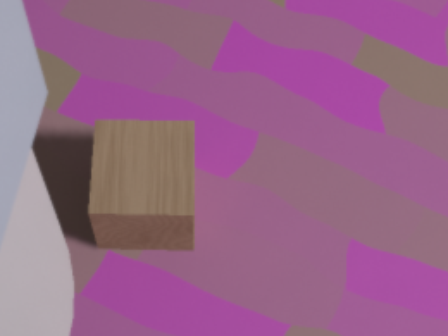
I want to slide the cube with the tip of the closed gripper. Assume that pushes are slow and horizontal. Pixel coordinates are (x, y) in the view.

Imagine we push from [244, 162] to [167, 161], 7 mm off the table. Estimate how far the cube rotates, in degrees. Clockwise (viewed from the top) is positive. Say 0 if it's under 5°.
-34
